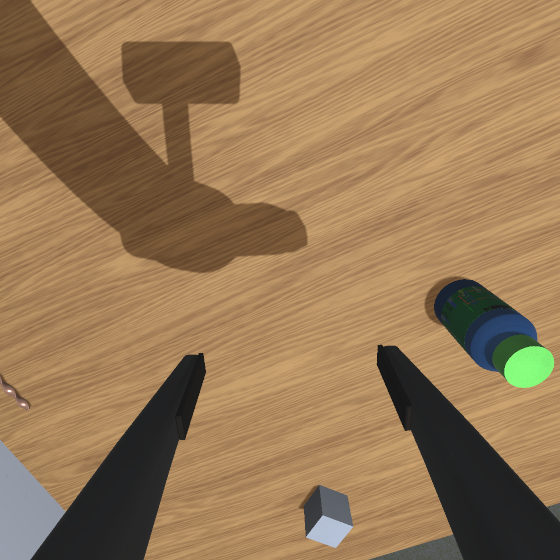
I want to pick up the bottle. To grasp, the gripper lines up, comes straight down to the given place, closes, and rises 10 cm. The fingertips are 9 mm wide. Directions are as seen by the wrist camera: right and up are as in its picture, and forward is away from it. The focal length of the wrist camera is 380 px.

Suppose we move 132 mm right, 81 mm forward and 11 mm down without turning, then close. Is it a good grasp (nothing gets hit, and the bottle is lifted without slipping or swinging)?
Yes

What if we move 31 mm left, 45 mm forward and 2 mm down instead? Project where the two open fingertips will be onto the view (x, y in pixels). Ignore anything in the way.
(162, 348) and (294, 342)

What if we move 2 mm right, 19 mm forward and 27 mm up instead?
(219, 292) and (371, 285)

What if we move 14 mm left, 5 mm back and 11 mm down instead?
(167, 392) and (344, 384)

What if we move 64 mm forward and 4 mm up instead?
(227, 330) and (347, 324)
